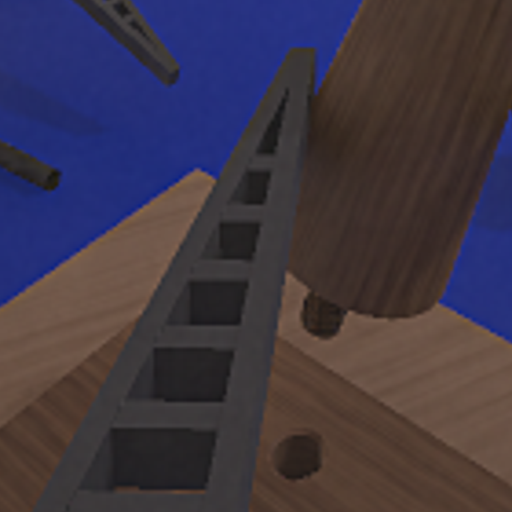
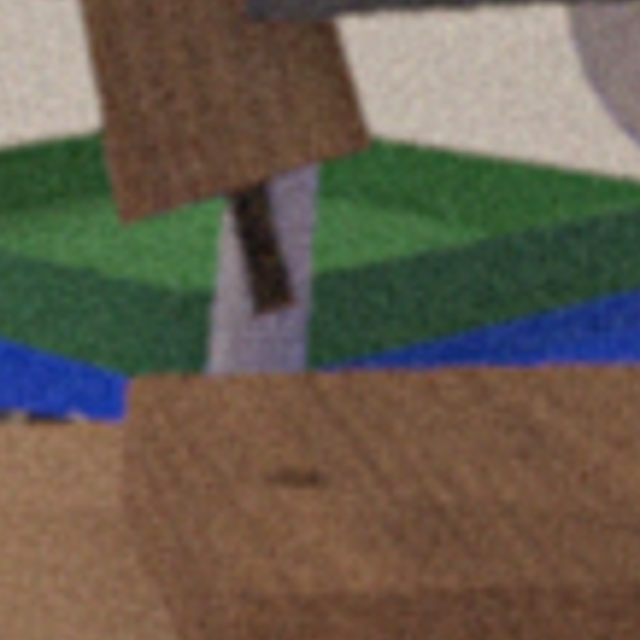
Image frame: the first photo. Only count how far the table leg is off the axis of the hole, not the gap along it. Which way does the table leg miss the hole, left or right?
right

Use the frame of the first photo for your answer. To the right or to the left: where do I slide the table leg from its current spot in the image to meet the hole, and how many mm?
To the left, 2.9 mm

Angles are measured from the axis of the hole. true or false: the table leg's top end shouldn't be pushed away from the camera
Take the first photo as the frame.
true

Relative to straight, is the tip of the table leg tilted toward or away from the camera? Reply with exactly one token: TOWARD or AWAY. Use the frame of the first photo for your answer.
TOWARD

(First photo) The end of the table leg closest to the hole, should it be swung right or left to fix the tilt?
It should be swung right.

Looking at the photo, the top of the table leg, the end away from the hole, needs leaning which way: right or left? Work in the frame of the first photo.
left

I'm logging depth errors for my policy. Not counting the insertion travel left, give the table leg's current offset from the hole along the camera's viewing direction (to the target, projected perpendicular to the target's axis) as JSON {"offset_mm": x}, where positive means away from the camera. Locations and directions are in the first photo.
{"offset_mm": 2.7}

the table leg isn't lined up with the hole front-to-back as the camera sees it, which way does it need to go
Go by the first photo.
forward, toward the camera
